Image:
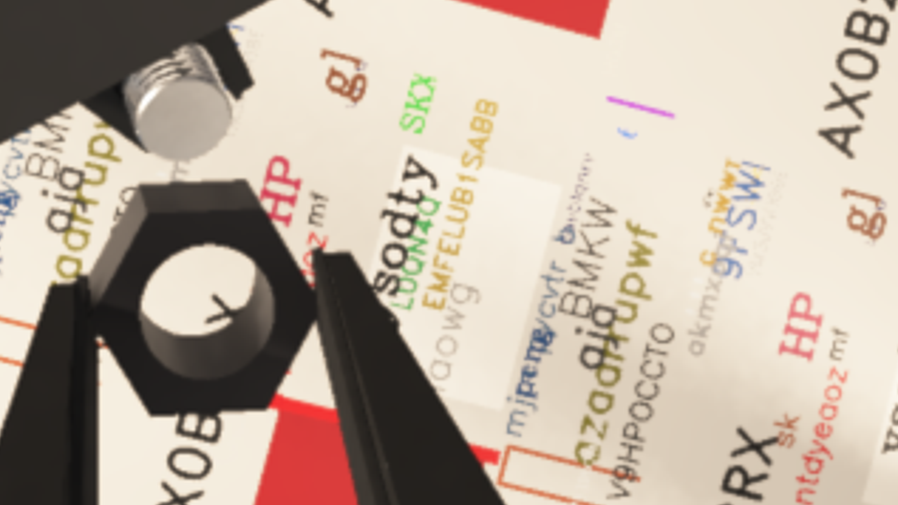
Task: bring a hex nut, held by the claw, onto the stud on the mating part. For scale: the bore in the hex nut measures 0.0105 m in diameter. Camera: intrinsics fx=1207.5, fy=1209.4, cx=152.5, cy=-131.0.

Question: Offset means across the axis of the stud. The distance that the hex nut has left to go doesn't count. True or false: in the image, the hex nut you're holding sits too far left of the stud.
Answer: True
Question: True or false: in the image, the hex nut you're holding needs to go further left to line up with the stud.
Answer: False
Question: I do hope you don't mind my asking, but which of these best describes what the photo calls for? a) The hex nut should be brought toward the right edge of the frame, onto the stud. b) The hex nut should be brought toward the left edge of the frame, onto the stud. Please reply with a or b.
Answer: a
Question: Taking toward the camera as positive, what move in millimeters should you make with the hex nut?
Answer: 2.6 mm
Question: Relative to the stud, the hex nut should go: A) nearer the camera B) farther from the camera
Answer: A
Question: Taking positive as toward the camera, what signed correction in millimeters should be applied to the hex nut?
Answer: +2.6 mm
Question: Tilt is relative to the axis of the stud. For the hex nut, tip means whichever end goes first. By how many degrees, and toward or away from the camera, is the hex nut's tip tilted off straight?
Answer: 19 degrees, away from the camera.
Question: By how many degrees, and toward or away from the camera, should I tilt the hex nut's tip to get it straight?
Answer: 19 degrees, toward the camera.
